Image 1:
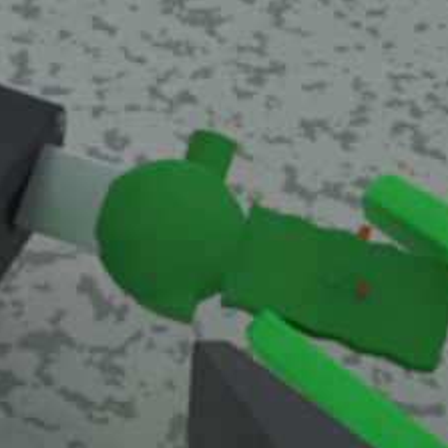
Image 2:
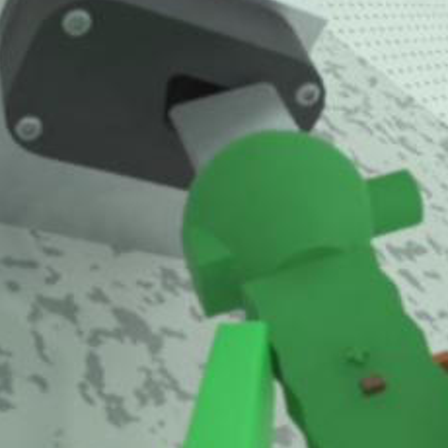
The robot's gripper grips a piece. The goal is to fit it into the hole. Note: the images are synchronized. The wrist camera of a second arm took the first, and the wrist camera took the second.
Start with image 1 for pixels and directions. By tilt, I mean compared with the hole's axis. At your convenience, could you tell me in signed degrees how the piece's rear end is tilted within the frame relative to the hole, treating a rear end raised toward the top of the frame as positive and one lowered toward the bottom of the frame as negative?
+2.6°
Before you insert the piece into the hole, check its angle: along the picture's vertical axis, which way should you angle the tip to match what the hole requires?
Up
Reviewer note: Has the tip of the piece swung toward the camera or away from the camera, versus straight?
The tip has swung 3.0° toward the camera.
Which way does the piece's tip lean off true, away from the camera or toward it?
Toward
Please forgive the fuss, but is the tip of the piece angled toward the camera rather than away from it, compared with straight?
Yes
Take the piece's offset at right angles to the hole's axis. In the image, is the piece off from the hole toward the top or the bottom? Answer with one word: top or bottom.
top
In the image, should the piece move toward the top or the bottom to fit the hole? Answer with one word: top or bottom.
bottom
